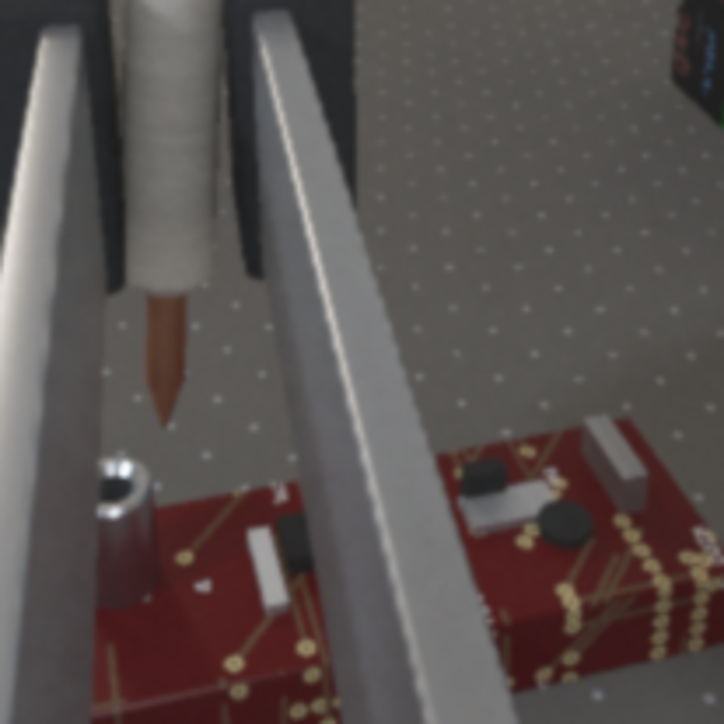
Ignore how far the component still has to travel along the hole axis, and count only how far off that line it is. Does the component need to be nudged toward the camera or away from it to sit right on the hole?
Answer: Away from it

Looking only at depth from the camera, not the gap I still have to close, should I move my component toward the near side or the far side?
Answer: Toward the far side.

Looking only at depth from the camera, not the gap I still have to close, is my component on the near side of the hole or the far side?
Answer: It's on the near side.

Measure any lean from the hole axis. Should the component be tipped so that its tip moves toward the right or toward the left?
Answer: Its tip should move toward the right.

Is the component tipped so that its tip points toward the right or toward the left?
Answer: Its tip points toward the left.

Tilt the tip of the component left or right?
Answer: Right

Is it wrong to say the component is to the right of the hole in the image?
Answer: No

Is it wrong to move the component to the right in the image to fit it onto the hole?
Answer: Yes

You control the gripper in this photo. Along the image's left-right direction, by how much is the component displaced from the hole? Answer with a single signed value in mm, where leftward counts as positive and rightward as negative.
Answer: -5.7 mm
